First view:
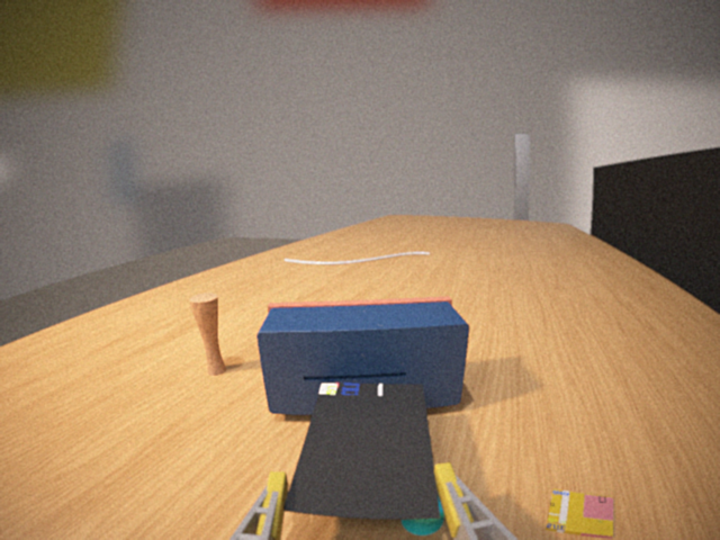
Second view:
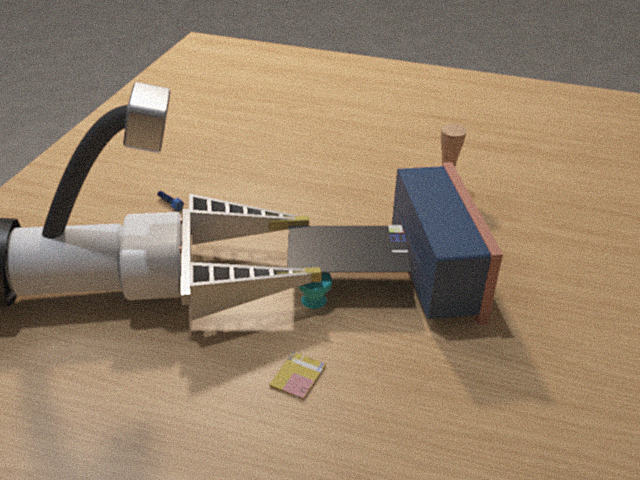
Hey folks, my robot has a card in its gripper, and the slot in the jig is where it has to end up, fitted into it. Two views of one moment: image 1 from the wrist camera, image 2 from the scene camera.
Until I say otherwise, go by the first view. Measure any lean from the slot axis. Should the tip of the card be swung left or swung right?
It should be swung left.
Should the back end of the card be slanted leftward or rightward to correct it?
It should be slanted rightward.
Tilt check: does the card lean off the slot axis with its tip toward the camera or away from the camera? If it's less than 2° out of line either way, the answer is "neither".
neither
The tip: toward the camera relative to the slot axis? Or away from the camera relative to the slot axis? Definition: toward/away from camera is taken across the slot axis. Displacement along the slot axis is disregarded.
away
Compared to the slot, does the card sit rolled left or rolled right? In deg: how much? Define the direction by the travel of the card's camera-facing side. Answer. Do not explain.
0°
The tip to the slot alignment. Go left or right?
left
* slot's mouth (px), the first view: (354, 377)
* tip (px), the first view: (372, 384)
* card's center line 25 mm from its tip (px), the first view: (369, 412)
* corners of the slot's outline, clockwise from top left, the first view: (303, 376), (406, 372), (405, 376), (303, 380)
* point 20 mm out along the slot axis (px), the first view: (356, 398)
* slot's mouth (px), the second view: (409, 236)
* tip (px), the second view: (407, 247)
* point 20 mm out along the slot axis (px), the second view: (382, 238)
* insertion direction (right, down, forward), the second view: [0.99, -0.07, 0.12]
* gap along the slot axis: 0.36 cm
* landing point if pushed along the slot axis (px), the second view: (412, 247)
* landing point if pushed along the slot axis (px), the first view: (371, 380)
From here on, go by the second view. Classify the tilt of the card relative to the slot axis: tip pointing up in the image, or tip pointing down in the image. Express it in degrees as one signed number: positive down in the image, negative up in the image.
4
